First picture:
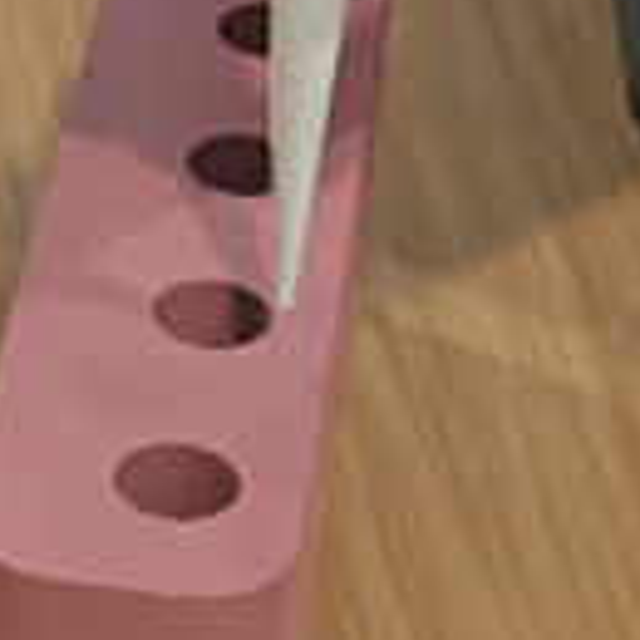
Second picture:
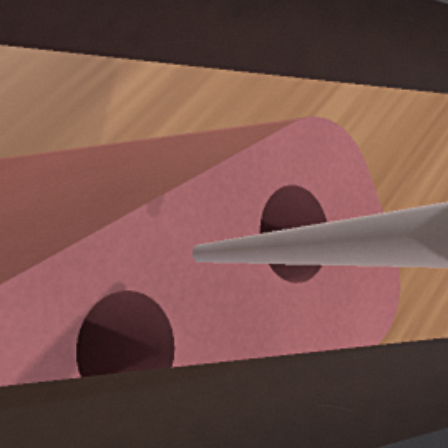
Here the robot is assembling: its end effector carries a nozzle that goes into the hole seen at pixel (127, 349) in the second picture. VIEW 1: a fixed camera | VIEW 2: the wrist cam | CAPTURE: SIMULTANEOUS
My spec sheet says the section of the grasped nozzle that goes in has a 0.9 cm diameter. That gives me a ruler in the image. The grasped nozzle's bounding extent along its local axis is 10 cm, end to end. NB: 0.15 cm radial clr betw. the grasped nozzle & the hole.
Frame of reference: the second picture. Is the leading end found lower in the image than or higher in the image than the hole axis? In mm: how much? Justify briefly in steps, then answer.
Leading end at [198, 253], hole at [127, 349]
Gap along the axis ≈ 7.1 mm
Pushed straight in, it lands at [147, 257]
Its miss has a component of 90.5 px up in the image
Scale that way ≈ 9.68 px/mm
Offset = 90.5 / 9.68 = 9.3 mm
So: Higher, 9.3 mm
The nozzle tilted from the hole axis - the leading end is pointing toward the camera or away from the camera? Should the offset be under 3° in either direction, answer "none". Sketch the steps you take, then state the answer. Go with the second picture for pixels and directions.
Leading end at [198, 253]
20 mm back along its center line: [361, 241]
If it were straight, that would be at [357, 240]
The difference has a component of 4.0 px away from the camera
At about 6.74 px/mm, that's 4.0 / 6.74 = 0.6 mm
Its tail end leans asin(0.6 / 20) = 2° that way, so its leading end points toward the camera
So: none
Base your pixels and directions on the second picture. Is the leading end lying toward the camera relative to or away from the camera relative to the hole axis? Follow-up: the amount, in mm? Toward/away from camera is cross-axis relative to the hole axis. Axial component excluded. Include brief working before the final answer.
The second picture: leading end at [198, 253], hole at [127, 349]
The first picture: leading end at [282, 302], hole at [211, 314]
Let g be the gap along the axis, d the offset away from the second picture's camera, and s the offset downward in the second picture
s ≈ -9.4 mm
In the second picture it looks 6.5 mm out along the axis: 0.66 g + 0.75 d + 0.04 s = 6.5
In the first picture it looks 1.7 mm out along the axis: 0.82 g - 0.5 d + 0.28 s = 1.7
Solving: g = 7.1 mm, d = 2.9 mm
So: Away, 2.9 mm
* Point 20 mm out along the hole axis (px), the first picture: [227, 146]
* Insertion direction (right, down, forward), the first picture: [-0.03, 0.80, 0.59]
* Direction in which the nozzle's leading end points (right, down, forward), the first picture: [-0.01, 0.79, 0.61]
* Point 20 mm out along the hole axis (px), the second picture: [281, 343]
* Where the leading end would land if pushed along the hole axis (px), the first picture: [276, 361]
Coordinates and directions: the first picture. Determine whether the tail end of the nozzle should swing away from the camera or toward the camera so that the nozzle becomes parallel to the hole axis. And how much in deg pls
Away, 1°
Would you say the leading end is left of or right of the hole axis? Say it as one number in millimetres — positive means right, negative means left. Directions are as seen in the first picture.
6.8
